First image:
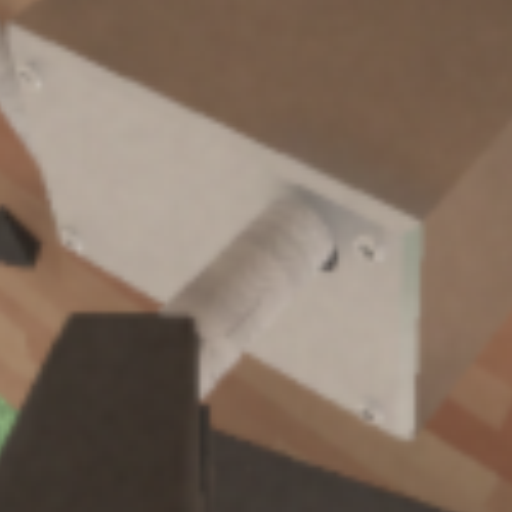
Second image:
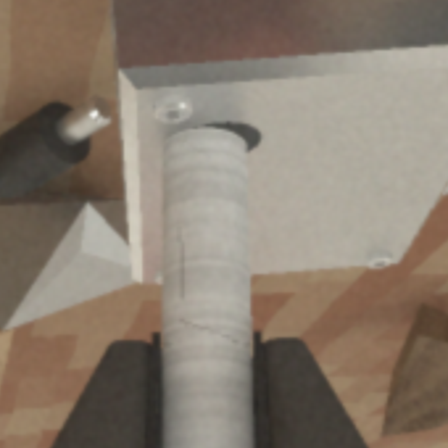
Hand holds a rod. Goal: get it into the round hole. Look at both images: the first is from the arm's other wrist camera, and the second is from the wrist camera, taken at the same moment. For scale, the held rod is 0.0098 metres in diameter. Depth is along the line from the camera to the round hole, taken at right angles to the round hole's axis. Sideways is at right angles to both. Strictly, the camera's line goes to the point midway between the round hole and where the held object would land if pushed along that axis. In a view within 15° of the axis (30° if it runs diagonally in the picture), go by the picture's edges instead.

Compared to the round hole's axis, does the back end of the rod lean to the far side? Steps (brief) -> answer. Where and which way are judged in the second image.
Tip at [204, 149]
30 mm back along its center line: [207, 398]
If it were straight, that would be at [232, 400]
The difference has a component of 3.6 px to the near side
At about 2.03 px/mm, that's 3.6 / 2.03 = 1.8 mm
Its back end leans asin(1.8 / 30) = 3° that way, so its tip points to the far side
So: no
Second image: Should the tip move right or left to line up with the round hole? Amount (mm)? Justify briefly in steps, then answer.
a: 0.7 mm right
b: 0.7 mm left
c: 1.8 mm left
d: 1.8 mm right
Tip at [204, 149], round hole at [219, 141]
Gap along the axis ≈ 0.6 mm
Pushed straight in, it lands at [204, 144]
Its miss has a component of 15.2 px left
Scale that way ≈ 8.61 px/mm
Offset = 15.2 / 8.61 = 1.8 mm
So: d
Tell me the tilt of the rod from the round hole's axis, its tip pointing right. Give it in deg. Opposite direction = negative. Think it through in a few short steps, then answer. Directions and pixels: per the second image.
Tip at [204, 149]
30 mm back along its center line: [207, 398]
If it were straight, that would be at [232, 400]
The difference has a component of 24.1 px left
At about 9.3 px/mm, that's 24.1 / 9.3 = 2.6 mm
Its back end leans asin(2.6 / 30) = 5° that way, so its tip points right
So: 5
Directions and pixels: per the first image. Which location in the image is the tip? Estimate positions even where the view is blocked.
[297, 232]
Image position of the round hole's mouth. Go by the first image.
[303, 240]
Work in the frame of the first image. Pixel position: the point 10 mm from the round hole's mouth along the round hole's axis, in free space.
[252, 293]
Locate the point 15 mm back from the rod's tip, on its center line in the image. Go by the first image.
[223, 309]
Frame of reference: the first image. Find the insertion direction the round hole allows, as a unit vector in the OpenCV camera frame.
[0.56, -0.60, 0.56]
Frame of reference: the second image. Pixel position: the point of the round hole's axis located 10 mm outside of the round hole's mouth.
[228, 221]
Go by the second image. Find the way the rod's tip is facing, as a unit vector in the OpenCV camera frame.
[-0.01, -0.94, 0.35]
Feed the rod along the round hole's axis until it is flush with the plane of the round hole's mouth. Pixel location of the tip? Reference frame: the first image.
[300, 229]
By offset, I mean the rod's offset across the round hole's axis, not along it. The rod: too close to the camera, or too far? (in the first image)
Too close
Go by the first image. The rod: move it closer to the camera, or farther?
Farther
